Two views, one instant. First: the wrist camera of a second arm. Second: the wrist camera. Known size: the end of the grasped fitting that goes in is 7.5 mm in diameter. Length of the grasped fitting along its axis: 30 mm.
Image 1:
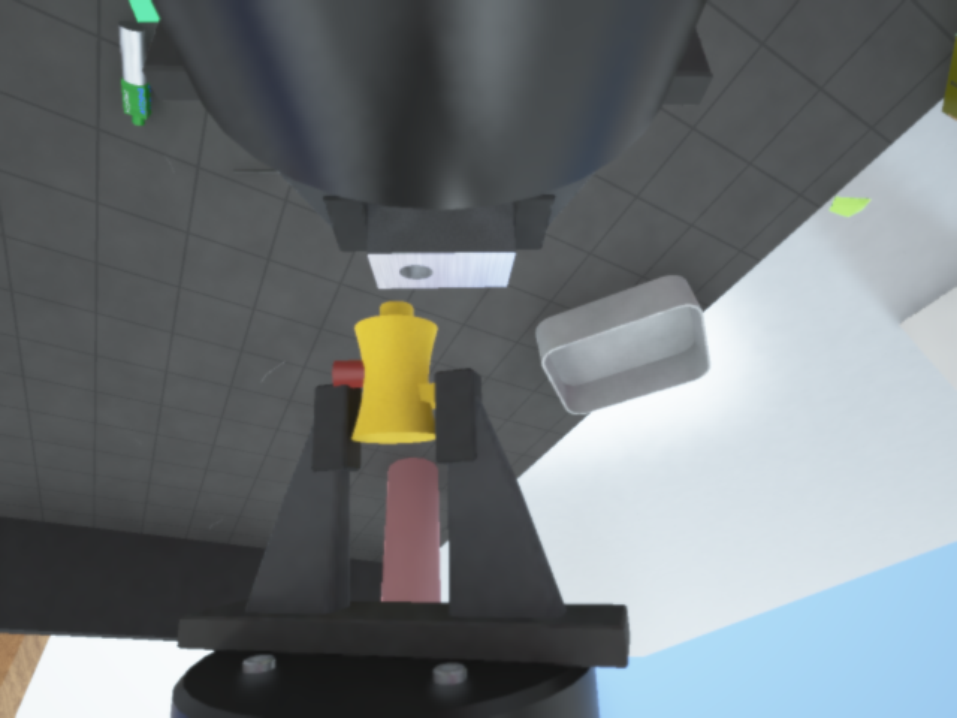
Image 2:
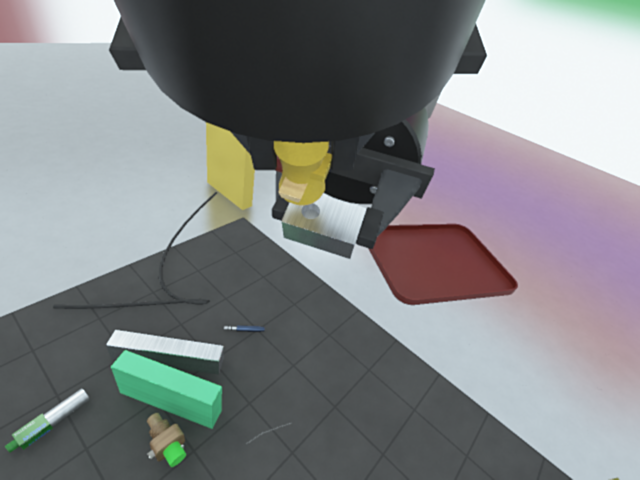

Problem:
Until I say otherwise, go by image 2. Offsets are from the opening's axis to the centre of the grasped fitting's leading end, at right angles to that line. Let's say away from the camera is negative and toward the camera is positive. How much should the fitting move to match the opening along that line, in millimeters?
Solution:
+3 mm
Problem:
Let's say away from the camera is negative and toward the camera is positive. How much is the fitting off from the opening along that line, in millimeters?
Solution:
-3 mm
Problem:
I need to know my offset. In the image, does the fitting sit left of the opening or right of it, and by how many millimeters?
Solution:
Left of it, 4 mm
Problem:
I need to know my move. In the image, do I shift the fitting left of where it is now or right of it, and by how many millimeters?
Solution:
Right of it, 4 mm
